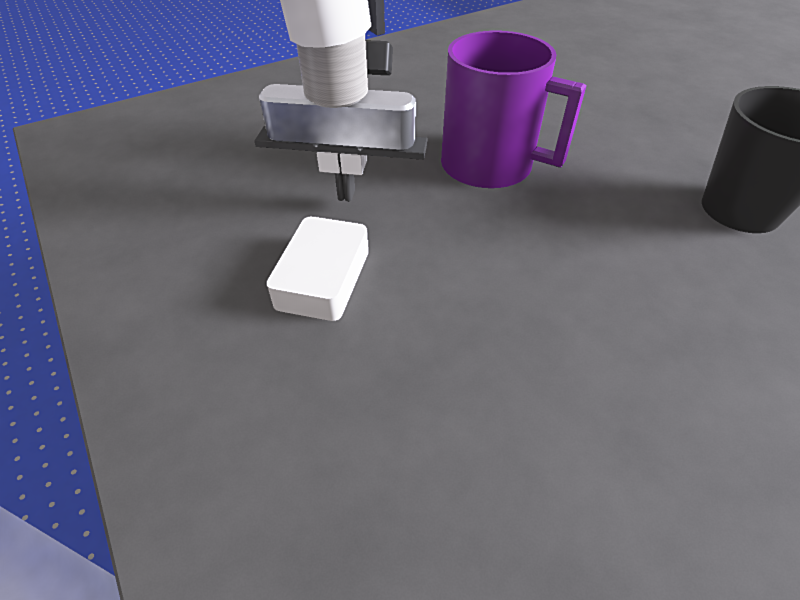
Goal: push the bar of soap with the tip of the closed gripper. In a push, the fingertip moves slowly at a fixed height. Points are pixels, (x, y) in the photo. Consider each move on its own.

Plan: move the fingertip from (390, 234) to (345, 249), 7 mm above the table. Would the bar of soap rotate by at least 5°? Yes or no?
Yes

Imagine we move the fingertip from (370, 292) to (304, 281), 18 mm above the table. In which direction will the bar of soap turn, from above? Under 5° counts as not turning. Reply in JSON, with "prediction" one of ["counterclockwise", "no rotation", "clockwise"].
{"prediction": "clockwise"}

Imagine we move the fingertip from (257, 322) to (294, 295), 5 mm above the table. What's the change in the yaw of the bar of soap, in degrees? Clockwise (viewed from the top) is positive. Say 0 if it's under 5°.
0

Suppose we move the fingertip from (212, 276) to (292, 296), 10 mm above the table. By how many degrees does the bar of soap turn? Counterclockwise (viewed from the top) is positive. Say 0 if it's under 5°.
21

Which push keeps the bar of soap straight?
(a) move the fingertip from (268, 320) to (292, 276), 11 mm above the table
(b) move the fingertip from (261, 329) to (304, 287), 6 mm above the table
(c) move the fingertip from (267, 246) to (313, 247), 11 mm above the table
(b)

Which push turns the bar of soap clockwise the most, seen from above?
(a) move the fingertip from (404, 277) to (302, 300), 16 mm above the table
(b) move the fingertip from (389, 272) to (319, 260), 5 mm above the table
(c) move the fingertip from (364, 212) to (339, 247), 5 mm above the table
(a)

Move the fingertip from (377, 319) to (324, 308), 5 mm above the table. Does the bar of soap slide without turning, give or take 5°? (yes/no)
no
